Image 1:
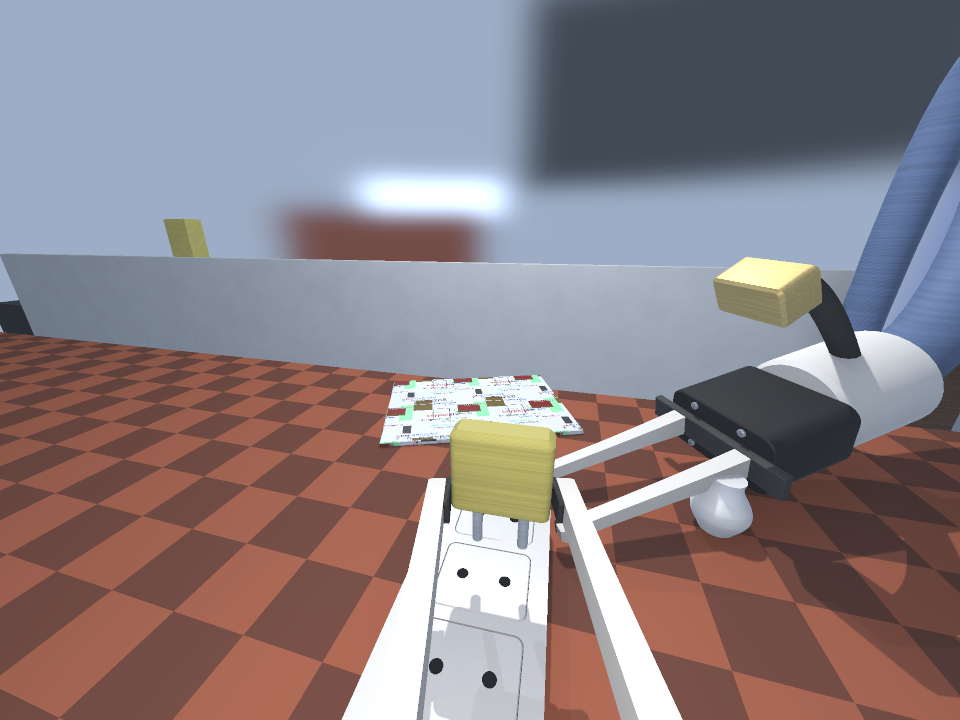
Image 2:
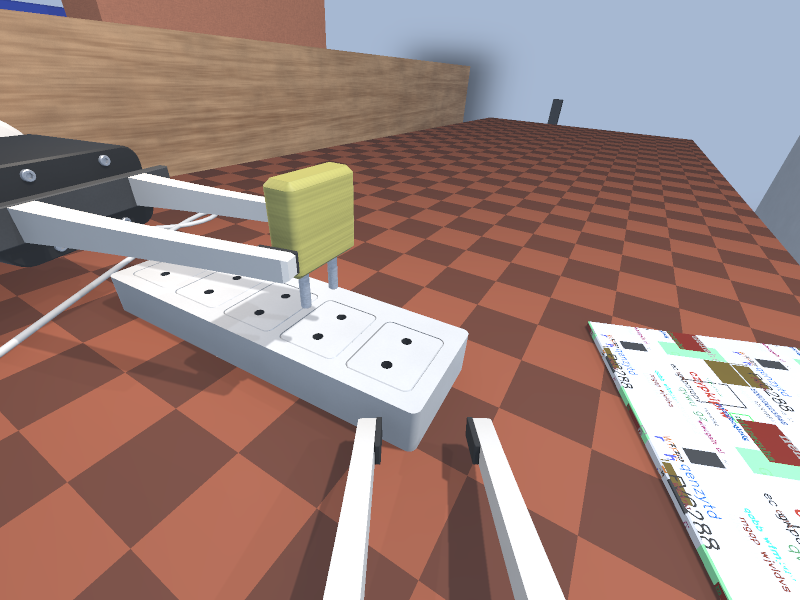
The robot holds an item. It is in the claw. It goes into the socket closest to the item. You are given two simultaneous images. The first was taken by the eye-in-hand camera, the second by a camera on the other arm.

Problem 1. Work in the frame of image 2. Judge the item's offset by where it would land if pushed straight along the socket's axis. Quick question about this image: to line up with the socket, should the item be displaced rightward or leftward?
It should be displaced rightward.
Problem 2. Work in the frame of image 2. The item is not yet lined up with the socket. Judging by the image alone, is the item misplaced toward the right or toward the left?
Toward the left
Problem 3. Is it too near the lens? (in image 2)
Yes
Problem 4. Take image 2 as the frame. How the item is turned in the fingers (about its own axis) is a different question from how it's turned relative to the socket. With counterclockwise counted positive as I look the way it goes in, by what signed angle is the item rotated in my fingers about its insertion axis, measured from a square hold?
-12°
